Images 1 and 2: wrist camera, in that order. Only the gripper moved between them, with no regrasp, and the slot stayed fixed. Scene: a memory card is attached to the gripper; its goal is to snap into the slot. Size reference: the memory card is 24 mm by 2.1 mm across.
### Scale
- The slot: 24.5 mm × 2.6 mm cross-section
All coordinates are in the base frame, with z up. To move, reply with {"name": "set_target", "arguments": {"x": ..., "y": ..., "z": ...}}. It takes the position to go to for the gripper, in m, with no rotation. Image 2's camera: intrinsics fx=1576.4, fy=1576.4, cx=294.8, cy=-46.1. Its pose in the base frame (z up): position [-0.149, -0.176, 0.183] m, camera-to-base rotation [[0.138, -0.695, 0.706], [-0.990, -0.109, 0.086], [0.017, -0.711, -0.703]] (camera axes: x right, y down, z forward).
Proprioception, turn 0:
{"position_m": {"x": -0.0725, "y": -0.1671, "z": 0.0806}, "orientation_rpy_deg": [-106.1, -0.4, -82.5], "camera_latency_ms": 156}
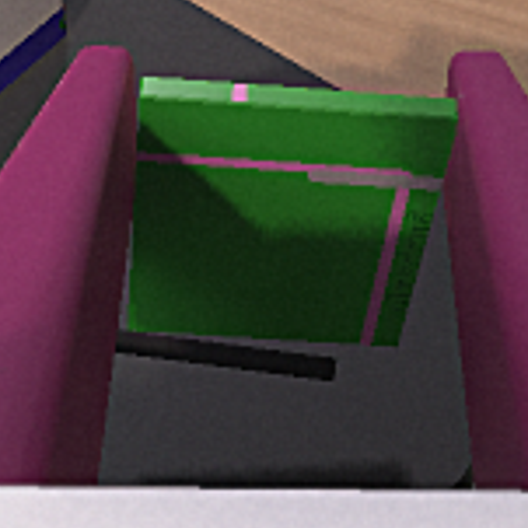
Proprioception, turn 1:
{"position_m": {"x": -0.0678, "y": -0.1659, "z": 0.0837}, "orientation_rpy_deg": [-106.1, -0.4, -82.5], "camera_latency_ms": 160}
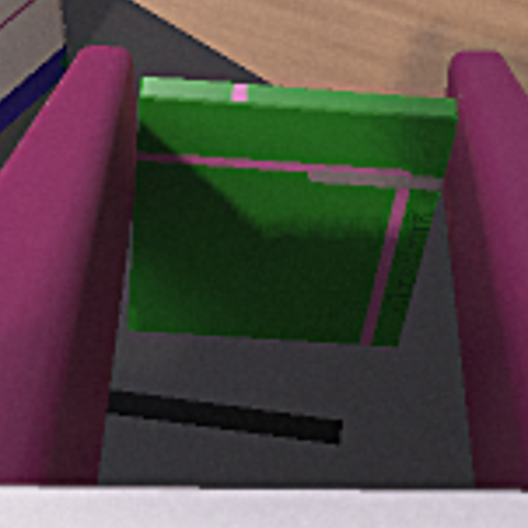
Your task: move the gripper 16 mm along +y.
{"name": "set_target", "arguments": {"x": -0.0678, "y": -0.1499, "z": 0.0837}}

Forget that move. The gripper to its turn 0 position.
{"name": "set_target", "arguments": {"x": -0.0725, "y": -0.1671, "z": 0.0806}}

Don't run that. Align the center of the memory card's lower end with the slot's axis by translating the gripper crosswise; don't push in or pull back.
{"name": "set_target", "arguments": {"x": -0.0692, "y": -0.1614, "z": 0.0837}}
